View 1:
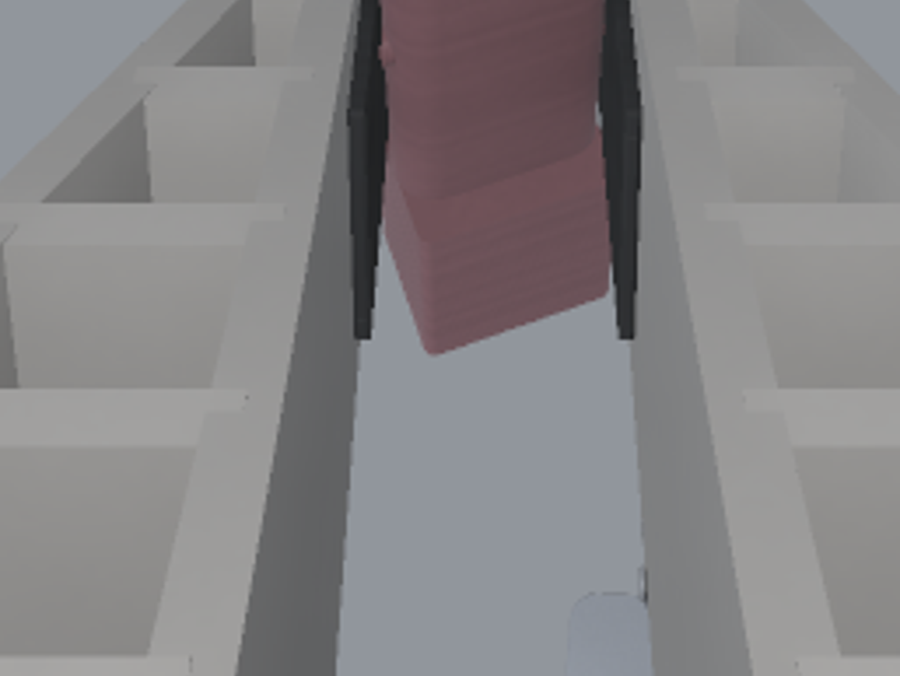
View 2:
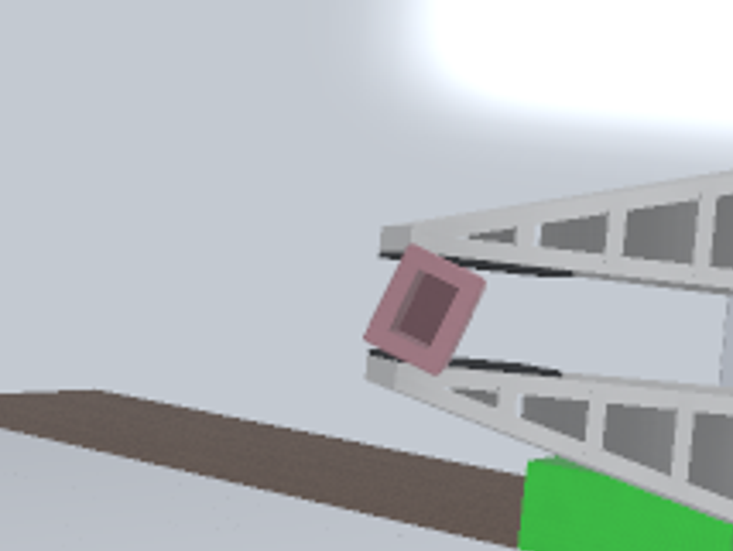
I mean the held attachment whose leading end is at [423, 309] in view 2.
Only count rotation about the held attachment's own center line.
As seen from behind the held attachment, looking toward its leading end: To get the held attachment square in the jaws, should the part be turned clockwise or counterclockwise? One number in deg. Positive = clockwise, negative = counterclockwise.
20
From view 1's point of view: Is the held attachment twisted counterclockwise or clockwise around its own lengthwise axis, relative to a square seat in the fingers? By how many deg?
counterclockwise, 20 deg
